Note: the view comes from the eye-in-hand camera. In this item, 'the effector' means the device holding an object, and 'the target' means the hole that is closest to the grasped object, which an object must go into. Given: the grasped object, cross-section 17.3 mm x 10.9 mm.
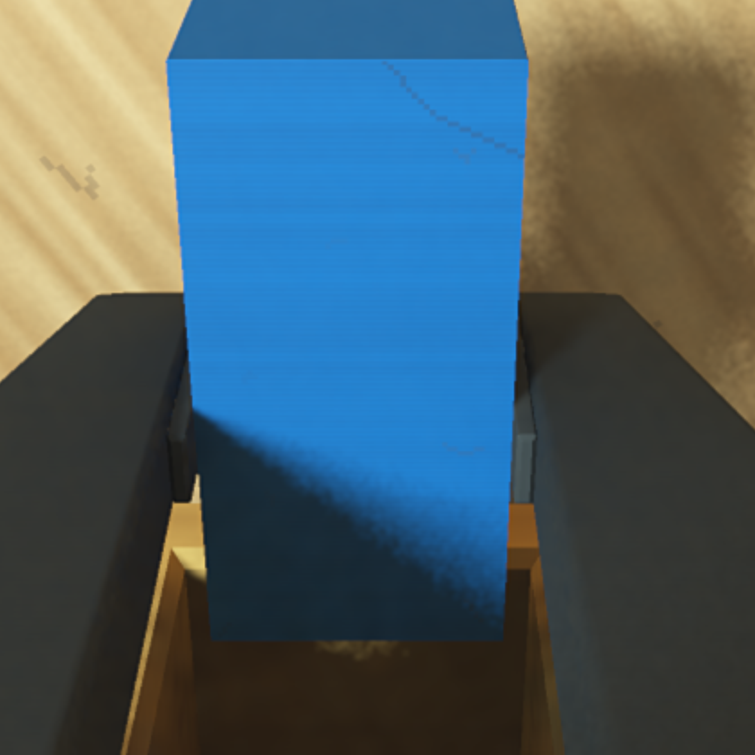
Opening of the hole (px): (354, 644)
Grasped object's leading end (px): (359, 581)
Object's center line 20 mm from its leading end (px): (354, 302)
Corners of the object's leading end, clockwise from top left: (229, 527), (492, 527), (502, 641), (211, 641)
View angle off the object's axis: 50.1°
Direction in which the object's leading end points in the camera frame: [0.00, 0.88, 0.47]
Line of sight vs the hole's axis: 47.8°
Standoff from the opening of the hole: 2.5 mm
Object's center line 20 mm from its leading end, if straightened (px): (355, 302)
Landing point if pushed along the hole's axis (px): (359, 612)
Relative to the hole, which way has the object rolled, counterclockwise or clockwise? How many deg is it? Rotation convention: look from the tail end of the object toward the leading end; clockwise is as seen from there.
0.0°
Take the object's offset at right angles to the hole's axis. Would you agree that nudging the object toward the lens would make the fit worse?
No
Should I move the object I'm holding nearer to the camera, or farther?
I should move it nearer.
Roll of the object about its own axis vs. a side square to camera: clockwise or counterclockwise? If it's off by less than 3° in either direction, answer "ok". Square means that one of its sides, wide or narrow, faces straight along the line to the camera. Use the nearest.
ok
